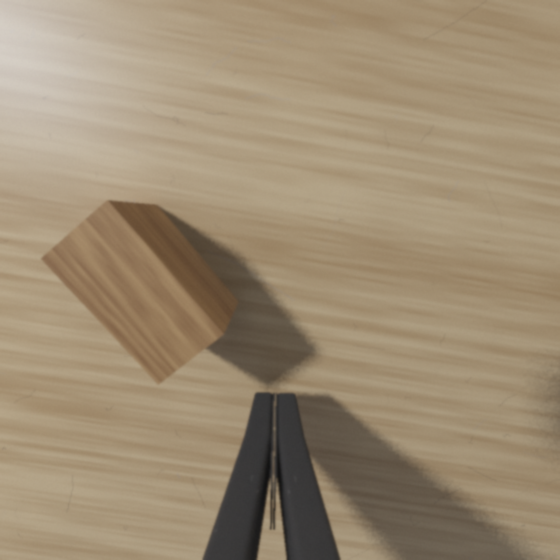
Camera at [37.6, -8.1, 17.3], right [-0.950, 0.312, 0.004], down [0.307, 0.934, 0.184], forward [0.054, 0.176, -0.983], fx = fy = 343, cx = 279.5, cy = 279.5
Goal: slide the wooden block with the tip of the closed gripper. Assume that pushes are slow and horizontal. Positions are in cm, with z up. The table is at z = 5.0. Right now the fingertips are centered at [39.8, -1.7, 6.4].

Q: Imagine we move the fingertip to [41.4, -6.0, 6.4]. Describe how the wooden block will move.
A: It slides along with almost no turn.
